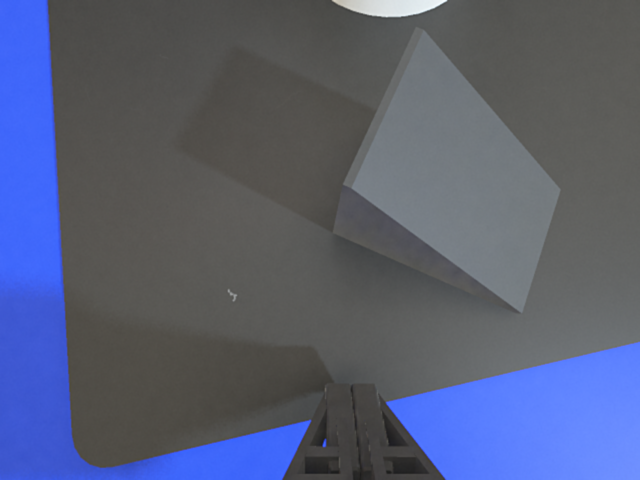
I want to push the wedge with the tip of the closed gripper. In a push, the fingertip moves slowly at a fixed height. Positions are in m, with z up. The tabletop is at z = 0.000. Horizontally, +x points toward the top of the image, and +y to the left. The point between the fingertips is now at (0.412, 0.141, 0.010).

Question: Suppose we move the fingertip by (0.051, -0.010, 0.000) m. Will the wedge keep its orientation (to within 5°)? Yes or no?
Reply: No

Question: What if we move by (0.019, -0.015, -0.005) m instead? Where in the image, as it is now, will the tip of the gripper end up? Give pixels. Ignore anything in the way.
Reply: (397, 325)

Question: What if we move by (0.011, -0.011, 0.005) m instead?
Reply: (391, 356)
